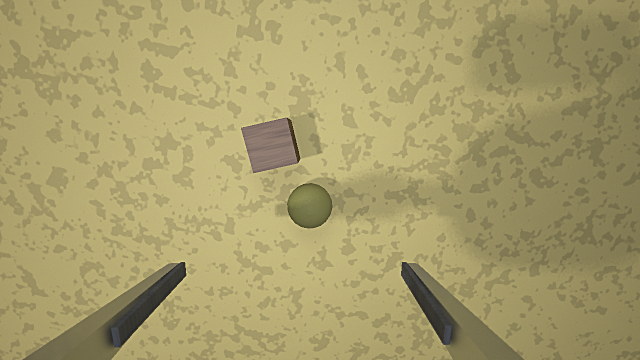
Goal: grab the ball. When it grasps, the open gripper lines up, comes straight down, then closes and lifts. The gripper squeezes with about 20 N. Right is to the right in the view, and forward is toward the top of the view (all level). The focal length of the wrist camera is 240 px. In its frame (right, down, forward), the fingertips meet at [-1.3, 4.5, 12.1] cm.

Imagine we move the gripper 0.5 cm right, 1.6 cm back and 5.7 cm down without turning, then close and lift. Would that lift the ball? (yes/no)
no
